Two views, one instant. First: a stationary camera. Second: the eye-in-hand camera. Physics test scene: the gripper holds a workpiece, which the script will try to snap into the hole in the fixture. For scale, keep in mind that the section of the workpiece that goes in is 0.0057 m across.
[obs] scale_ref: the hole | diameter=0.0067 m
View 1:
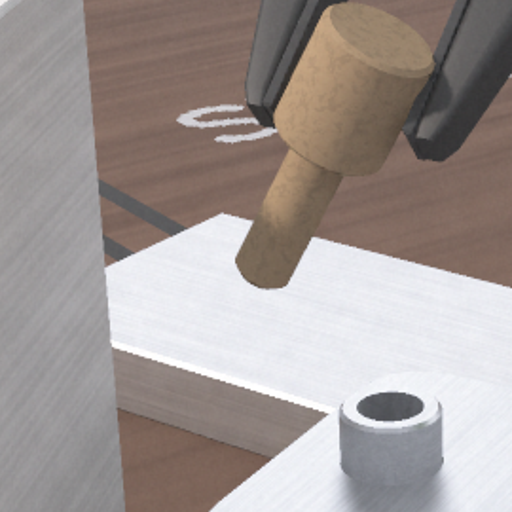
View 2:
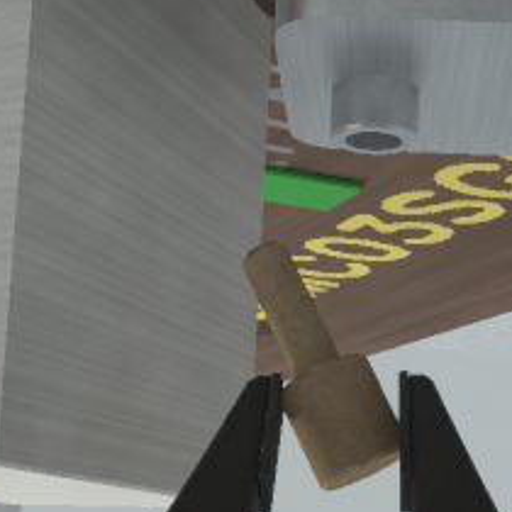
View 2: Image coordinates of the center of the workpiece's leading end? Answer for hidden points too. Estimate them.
(261, 250)
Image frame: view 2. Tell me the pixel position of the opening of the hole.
(373, 141)
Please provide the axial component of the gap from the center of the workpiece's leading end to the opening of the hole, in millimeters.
12.7 mm
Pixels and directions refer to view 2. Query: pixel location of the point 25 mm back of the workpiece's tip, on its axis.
(352, 439)
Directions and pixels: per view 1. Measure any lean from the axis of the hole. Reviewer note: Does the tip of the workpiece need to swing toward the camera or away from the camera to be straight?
The tip needs to swing 12° toward the camera.
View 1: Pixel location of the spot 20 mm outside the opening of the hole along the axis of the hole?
(385, 217)
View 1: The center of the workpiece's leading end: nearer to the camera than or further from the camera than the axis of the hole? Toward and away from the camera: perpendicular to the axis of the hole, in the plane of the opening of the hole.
Further
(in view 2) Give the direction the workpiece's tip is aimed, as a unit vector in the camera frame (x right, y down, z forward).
[-0.43, -0.88, 0.18]
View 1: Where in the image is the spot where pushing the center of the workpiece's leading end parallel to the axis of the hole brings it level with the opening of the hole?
(264, 394)
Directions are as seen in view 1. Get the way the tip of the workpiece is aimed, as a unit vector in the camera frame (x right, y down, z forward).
[-0.45, 0.74, 0.50]
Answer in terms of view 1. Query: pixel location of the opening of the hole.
(390, 406)
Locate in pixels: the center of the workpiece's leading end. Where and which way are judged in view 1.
(258, 276)
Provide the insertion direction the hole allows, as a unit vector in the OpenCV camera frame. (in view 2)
[0.04, -0.99, 0.14]
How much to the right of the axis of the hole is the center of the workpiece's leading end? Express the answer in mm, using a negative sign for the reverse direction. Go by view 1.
-12.4
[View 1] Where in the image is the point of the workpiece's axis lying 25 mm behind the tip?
(363, 70)
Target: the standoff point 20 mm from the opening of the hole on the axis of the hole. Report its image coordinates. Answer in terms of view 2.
(367, 309)
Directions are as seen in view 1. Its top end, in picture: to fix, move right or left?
left
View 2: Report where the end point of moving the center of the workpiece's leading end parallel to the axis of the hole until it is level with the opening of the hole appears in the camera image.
(266, 145)
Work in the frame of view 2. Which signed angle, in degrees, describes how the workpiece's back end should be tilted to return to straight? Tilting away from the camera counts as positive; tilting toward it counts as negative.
+5°
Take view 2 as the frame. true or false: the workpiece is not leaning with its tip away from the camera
false
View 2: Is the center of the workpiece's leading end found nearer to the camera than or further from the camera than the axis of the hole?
Further
